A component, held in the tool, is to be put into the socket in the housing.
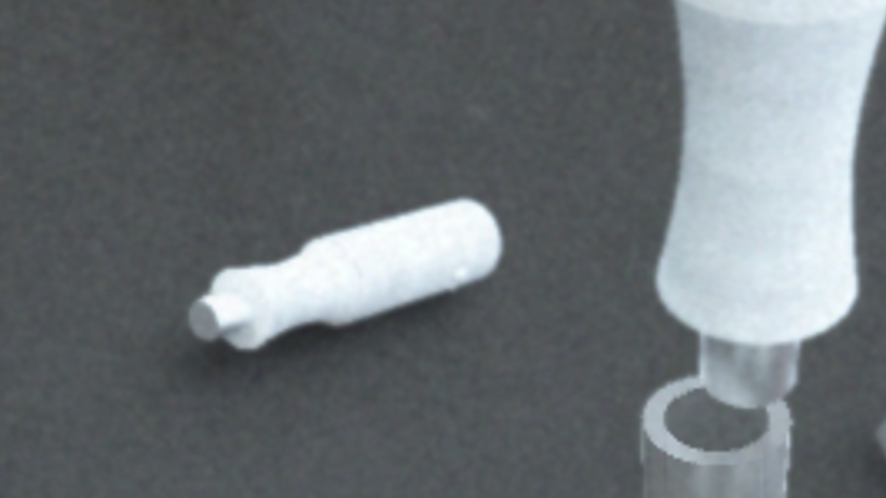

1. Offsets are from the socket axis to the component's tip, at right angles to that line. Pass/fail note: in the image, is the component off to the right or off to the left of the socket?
Off to the right
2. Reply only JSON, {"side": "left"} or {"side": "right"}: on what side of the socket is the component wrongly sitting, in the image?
{"side": "right"}
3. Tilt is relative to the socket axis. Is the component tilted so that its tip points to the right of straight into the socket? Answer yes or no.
no
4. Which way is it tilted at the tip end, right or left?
left
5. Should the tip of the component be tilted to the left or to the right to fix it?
The tip should be tilted to the right.
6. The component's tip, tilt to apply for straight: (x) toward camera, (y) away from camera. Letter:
x
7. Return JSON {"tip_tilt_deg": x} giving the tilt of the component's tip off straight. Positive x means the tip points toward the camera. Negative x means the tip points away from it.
{"tip_tilt_deg": -3.9}
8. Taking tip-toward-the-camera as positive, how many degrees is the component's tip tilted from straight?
-3.9 degrees
